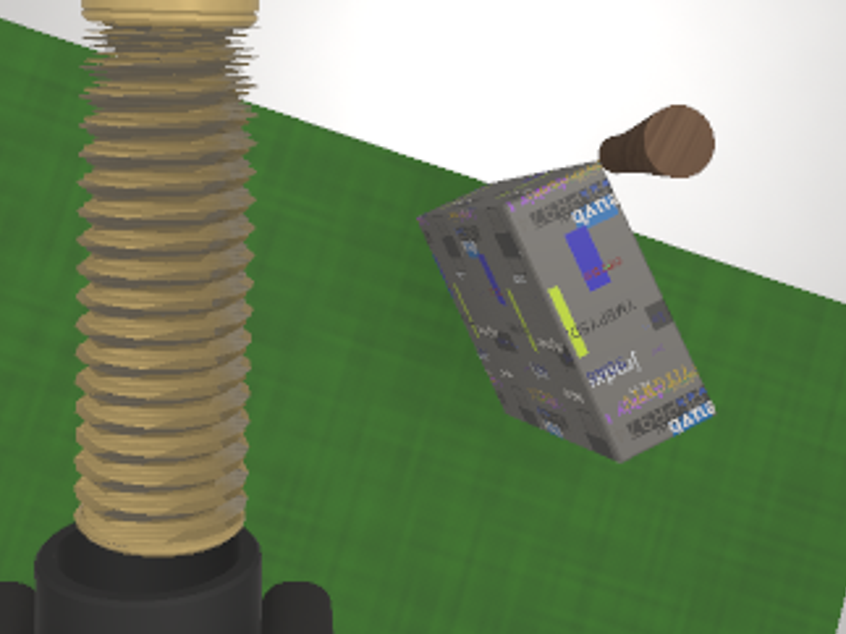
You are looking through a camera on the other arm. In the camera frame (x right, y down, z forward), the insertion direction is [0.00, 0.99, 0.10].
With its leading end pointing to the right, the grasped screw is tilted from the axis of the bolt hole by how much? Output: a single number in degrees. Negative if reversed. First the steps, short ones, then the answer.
Leading end at (161, 521)
30 mm back along its center line: (167, 198)
If it were straight, that would be at (158, 198)
The difference has a component of 8.5 px to the right
At about 11.25 px/mm, that's 8.5 / 11.25 = 0.8 mm
Its back end leans asin(0.8 / 30) = 2° that way, so its leading end points to the left
Final answer: -2
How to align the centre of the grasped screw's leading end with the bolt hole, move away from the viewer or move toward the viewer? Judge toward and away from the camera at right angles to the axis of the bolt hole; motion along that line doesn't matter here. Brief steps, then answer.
Leading end at (161, 521), bolt hole at (149, 549)
Gap along the axis ≈ 1.7 mm
Pushed straight in, it lands at (161, 538)
Its miss has a component of 10.4 px away from the viewer
Scale that way ≈ 4.73 px/mm
Offset = 10.4 / 4.73 = 2.2 mm
Final answer: Toward
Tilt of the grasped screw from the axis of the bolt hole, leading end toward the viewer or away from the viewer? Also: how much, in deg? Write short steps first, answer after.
Leading end at (161, 521)
30 mm back along its center line: (167, 198)
If it were straight, that would be at (158, 198)
The difference has a component of 0.6 px toward the viewer
At about 1.67 px/mm, that's 0.6 / 1.67 = 0.4 mm
Its back end leans asin(0.4 / 30) = 1° that way, so its leading end points away from the viewer
Final answer: 1 degree away
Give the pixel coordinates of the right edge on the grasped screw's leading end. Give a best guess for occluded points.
(239, 519)
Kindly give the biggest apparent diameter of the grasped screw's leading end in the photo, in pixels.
158
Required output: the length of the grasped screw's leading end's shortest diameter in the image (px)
67
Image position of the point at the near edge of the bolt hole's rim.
(148, 593)
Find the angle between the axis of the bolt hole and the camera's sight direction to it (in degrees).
66
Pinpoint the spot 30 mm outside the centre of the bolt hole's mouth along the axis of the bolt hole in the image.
(146, 220)
